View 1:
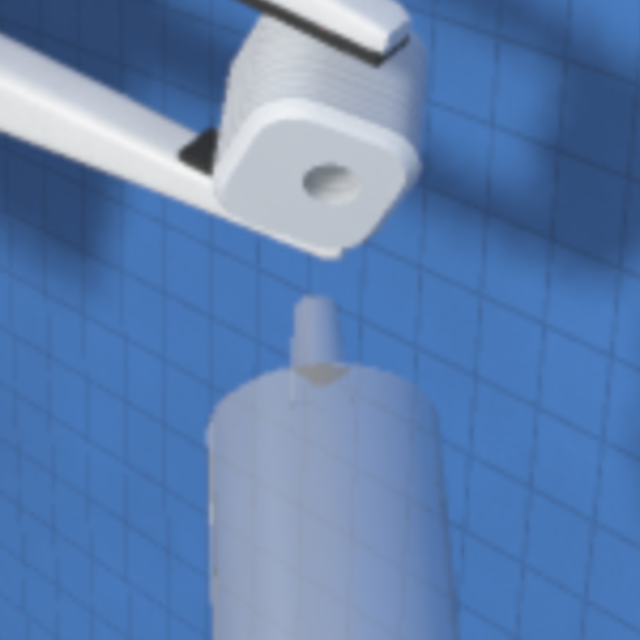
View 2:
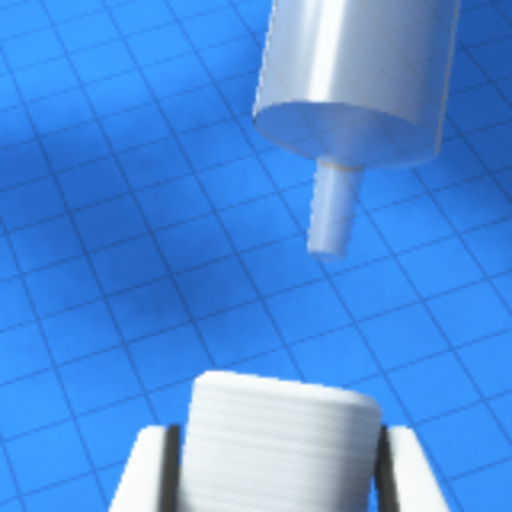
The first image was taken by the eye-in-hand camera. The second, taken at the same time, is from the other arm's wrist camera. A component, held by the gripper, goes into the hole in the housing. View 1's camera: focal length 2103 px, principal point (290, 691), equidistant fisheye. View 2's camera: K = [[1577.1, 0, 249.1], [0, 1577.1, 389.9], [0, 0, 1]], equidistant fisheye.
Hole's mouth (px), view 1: (331, 184)
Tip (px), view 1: (316, 309)
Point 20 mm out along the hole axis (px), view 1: (312, 350)
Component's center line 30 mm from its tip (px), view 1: (333, 598)
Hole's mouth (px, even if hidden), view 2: (286, 383)
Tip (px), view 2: (326, 257)
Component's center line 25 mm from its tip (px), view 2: (361, 36)
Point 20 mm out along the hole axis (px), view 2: (315, 193)
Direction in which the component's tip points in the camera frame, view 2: [-0.17, 0.97, -0.16]
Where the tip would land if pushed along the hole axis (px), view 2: (306, 386)
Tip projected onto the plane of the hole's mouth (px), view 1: (329, 199)

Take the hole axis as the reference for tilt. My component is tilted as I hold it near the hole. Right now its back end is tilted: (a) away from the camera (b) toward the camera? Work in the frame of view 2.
a

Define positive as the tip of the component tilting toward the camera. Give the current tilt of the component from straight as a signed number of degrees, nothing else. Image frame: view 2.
8

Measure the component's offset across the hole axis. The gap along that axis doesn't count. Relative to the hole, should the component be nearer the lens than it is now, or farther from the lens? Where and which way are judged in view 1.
Nearer

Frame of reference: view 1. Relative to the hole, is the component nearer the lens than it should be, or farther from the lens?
Farther
